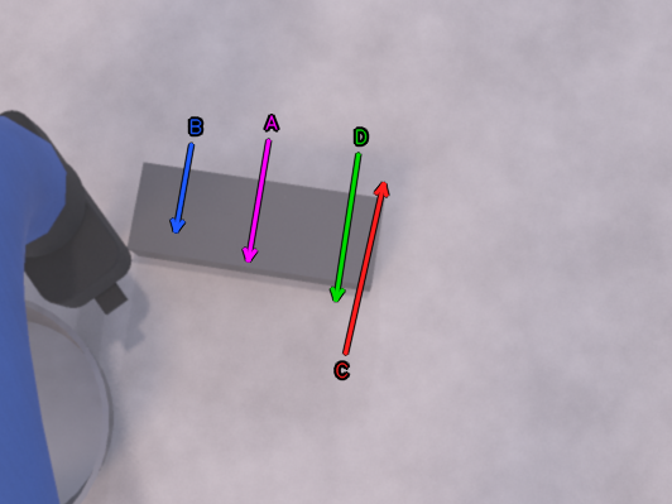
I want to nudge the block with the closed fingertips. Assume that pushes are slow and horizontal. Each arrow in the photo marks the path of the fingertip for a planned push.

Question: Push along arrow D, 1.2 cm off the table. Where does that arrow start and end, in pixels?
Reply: From [358, 154] to [336, 299]

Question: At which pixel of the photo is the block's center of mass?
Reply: [258, 228]

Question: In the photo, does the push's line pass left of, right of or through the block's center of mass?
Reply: Right of it

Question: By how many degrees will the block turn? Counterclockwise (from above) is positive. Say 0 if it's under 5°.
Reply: -39
